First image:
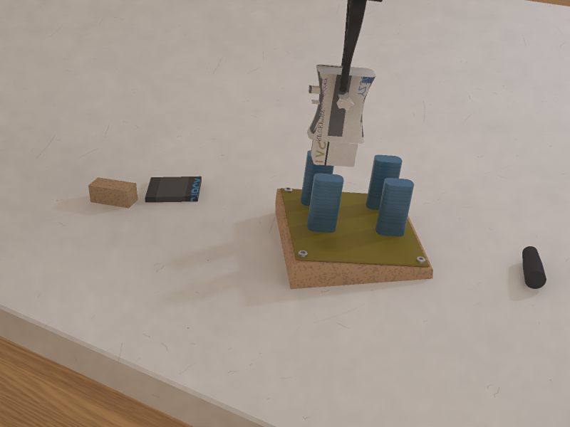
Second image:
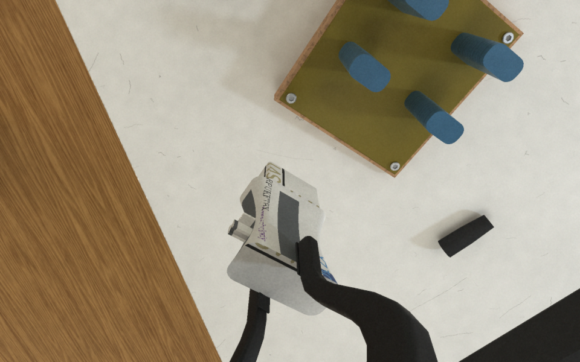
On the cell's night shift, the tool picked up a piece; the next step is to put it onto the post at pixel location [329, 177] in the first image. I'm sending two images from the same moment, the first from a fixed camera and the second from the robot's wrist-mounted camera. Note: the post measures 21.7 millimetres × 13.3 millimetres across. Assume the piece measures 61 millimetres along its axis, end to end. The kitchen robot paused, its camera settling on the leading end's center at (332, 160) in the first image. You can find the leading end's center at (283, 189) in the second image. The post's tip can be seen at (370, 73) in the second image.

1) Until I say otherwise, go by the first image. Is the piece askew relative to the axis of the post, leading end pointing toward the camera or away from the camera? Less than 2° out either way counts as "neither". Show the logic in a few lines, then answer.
If it were straight, the piece would be seen about 66° from end-on
It's seen about 67° from end-on
Its rear end leans 67 - 66 = 1° away from the camera, so its leading end points toward the camera
Final answer: neither
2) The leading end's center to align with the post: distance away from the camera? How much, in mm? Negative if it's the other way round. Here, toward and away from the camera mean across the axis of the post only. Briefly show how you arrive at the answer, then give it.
The first image: leading end at (332, 160), post at (329, 177)
The second image: leading end at (283, 189), post at (370, 73)
Let g be the gap along the axis, d the offset away from the first image's camera, and s the offset to the right in the first image
s ≈ 0.3 mm
In the first image it looks 11.7 mm out along the axis: 0.91 g + 0.42 d = 11.7
In the second image it looks -62.9 mm across the axis (right is positive): 1.0 d - 0.03 s = -62.9
Solving: g = 41.9 mm, d = -62.9 mm
Final answer: 62.9
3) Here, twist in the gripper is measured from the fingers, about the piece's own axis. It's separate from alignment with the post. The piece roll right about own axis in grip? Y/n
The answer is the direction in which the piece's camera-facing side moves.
Yes
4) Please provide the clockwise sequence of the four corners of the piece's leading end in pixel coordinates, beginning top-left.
(310, 152), (349, 155), (354, 167), (313, 164)
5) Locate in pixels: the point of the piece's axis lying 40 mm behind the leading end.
(341, 102)
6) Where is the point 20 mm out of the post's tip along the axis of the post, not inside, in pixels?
(332, 152)
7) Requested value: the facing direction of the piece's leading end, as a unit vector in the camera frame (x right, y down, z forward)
[-0.12, 0.88, 0.45]
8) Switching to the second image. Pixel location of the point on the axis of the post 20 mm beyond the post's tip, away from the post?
(378, 83)
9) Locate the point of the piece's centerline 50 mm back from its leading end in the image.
(284, 258)
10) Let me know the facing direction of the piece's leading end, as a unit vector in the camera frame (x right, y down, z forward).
[-0.02, -0.46, 0.89]
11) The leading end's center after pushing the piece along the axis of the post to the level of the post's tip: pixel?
(282, 153)
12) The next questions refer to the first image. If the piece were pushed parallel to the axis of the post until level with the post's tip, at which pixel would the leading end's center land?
(323, 216)
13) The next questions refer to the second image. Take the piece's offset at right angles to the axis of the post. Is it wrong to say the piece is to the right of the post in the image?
Yes
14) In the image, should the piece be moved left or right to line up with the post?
Right
